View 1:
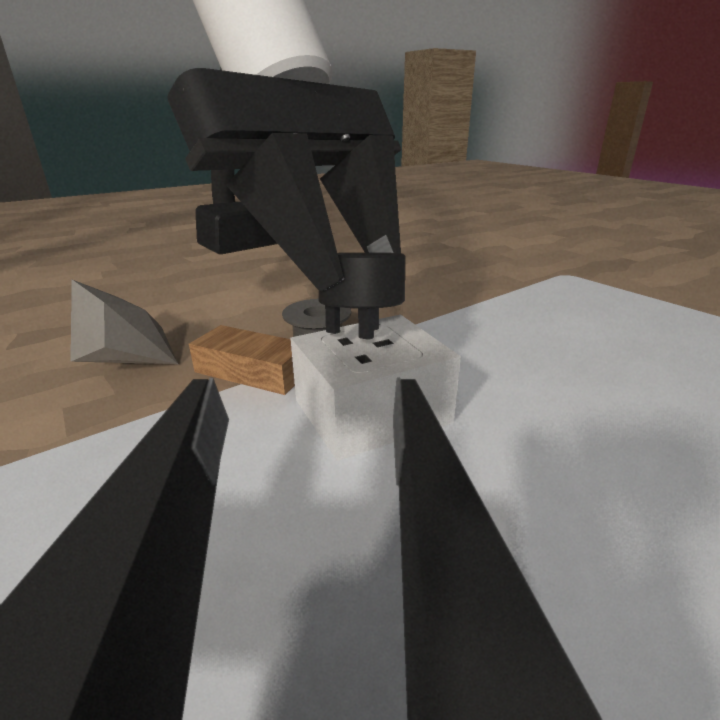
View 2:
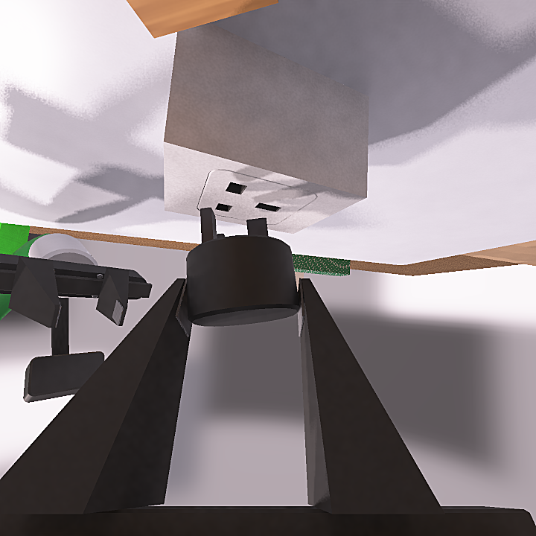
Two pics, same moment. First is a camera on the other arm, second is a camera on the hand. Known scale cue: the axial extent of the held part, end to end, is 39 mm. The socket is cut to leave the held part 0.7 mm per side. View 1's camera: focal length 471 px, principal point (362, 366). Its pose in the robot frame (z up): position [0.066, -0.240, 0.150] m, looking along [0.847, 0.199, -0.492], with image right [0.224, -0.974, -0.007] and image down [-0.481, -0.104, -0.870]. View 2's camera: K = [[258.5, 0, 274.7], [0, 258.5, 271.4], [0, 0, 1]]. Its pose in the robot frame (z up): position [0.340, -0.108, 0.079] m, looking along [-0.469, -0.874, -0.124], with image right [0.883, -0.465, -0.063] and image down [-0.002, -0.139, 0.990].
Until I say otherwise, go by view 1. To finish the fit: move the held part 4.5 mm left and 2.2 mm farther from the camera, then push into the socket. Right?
Not yet. That move goes the wrong way. Swing the held part's tail end 14° closer to the camera, pivoting on its leading end. Turn it 23° clockwise, as seen from its tail end. Move the held part 4.5 mm right and 2.2 mm farther from the camera. Then push it straight in.
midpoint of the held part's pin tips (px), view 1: (361, 332)
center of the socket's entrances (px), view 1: (370, 346)
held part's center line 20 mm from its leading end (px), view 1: (361, 293)
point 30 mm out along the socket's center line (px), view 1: (370, 291)
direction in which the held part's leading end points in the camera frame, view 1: [0.01, 0.96, 0.27]
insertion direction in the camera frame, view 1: [0.01, 0.87, 0.49]
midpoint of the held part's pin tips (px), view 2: (238, 222)
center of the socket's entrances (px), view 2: (251, 203)
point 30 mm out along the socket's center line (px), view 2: (246, 275)
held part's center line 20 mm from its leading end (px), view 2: (242, 269)
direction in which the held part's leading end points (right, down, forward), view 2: [-0.12, -0.95, 0.28]
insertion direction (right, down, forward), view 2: [0.06, -0.99, 0.12]
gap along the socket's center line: 8.9 mm
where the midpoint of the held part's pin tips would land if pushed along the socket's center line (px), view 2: (240, 201)
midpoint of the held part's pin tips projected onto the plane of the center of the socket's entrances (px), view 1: (361, 348)
